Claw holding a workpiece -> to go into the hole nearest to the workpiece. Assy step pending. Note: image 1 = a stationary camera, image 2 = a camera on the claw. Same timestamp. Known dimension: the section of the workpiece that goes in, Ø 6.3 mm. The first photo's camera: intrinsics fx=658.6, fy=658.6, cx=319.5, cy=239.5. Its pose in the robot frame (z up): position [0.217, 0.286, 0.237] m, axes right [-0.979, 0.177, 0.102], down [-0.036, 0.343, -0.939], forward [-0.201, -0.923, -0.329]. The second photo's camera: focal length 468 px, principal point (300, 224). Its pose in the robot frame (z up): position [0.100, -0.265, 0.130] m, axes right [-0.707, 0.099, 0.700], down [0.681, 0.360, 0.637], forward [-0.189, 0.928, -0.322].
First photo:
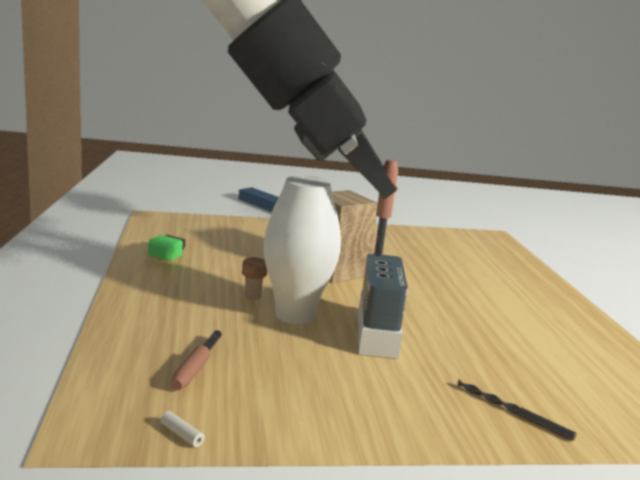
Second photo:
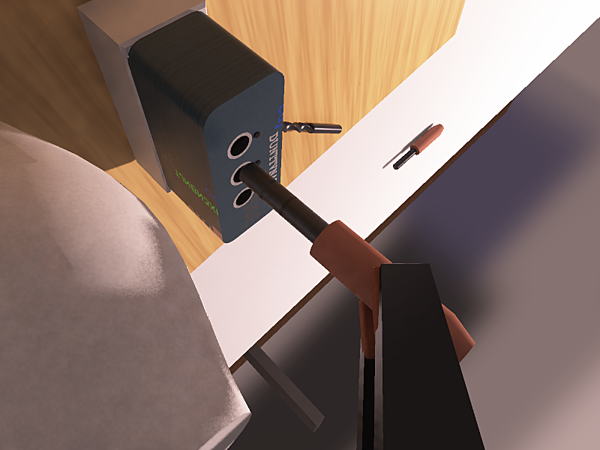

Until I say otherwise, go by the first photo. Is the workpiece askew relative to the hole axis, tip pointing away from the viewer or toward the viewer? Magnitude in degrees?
Toward, 3°

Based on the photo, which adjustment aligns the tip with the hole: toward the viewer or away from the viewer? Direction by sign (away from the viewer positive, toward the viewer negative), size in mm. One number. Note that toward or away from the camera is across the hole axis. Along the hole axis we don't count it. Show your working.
The first photo: tip at (378, 255), hole at (381, 262)
The second photo: tip at (245, 169), hole at (239, 145)
Let g be the gap along the axis, d the offset away from the first photo's camera, and s the offset to the right in the first photo
s ≈ -3.2 mm
In the first photo it looks 5.2 mm out along the axis: 0.94 g + 0.35 d = 5.2
In the second photo it looks 5.4 mm out along the axis: 0.86 g - 0.43 d + 0.27 s = 5.4
Solving: g = 6.3 mm, d = -2.0 mm
Final answer: 2.0
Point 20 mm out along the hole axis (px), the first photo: (384, 237)
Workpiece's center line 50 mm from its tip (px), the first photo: (387, 189)
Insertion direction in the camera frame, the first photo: [-0.10, 0.94, 0.33]
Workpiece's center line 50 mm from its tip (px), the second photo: (387, 291)
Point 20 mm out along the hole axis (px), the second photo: (289, 190)
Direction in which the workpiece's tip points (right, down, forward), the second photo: [-0.71, -0.61, 0.36]
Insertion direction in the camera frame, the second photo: [-0.70, -0.64, 0.32]
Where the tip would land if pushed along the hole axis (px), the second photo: (230, 156)
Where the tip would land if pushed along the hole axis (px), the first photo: (376, 263)

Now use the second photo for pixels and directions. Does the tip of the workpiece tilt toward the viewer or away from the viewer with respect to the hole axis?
Away
